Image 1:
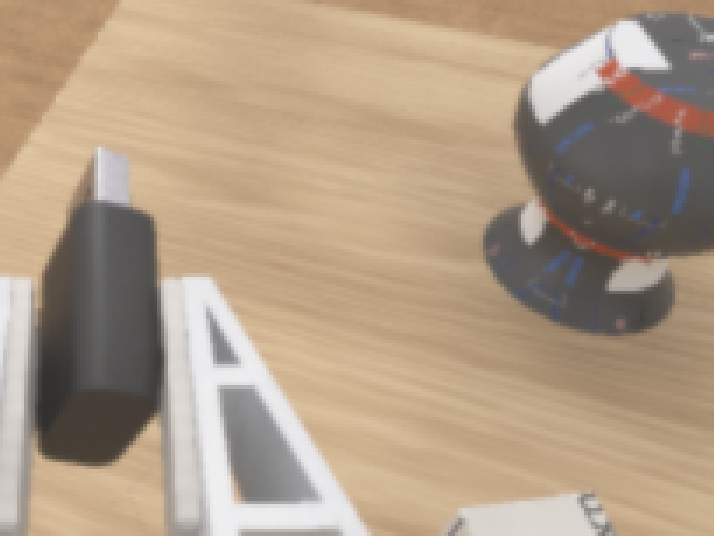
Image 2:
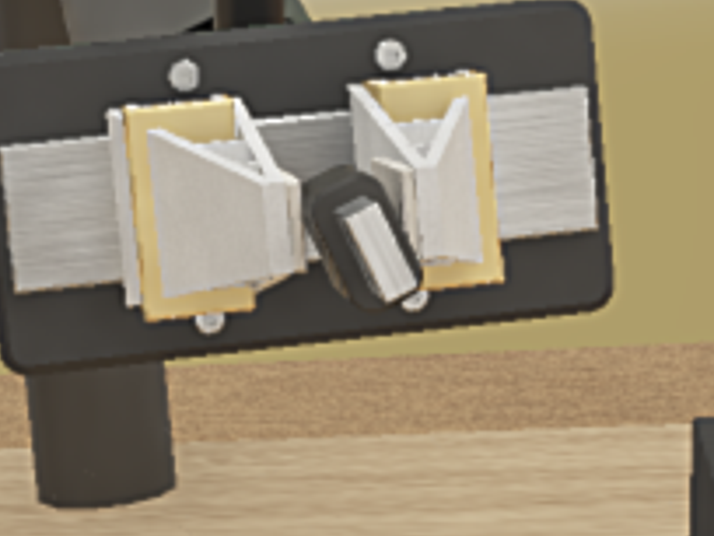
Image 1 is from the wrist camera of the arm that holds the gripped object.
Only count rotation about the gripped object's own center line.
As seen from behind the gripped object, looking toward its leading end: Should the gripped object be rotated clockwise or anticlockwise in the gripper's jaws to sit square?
anticlockwise
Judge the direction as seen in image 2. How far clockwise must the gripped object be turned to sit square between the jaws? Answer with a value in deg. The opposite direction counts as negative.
20
